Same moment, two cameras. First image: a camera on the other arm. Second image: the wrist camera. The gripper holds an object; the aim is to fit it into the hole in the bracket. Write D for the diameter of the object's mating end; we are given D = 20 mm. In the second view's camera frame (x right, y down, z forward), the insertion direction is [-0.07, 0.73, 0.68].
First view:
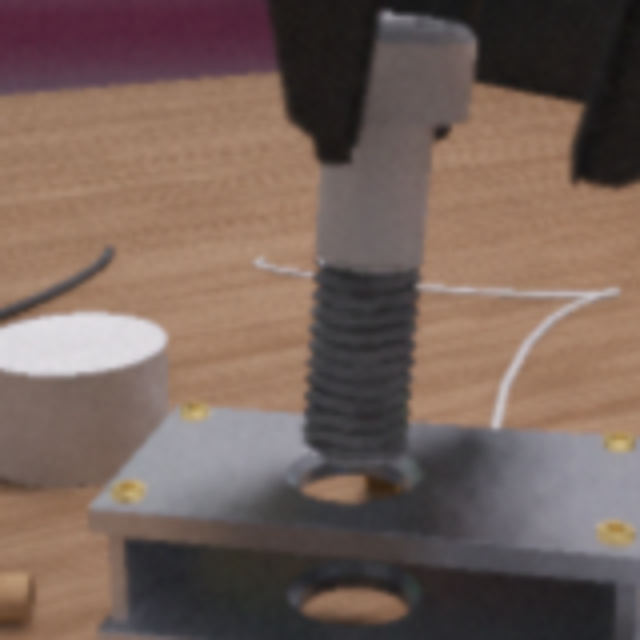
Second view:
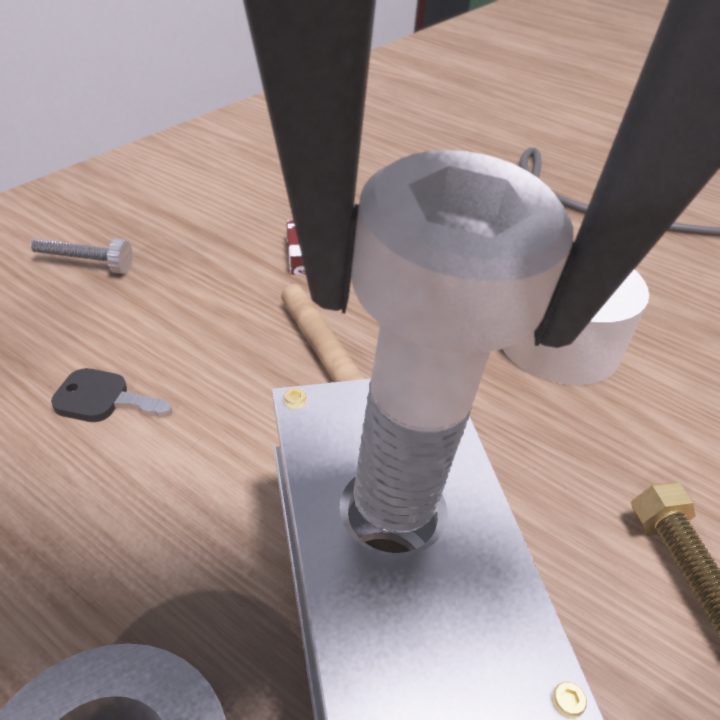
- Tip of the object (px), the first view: [354, 448]
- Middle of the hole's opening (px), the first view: [353, 472]
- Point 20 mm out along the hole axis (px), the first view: [353, 370]
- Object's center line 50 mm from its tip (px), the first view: [374, 182]
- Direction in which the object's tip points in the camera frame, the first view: [-0.06, 0.97, 0.25]
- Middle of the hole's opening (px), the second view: [393, 508]
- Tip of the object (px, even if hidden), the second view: [395, 495]
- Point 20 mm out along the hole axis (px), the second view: [403, 452]
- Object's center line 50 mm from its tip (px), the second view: [434, 339]
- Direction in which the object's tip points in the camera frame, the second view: [-0.10, 0.68, 0.73]
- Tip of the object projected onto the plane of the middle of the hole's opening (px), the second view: [393, 508]
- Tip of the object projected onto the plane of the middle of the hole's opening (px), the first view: [354, 473]
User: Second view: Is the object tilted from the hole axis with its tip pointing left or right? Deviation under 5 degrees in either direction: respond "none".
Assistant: none
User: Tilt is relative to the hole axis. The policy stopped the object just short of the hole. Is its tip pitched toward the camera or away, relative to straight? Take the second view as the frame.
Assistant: Its tip is pitched away from the camera.
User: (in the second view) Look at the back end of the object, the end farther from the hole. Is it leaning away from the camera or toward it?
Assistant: Toward it
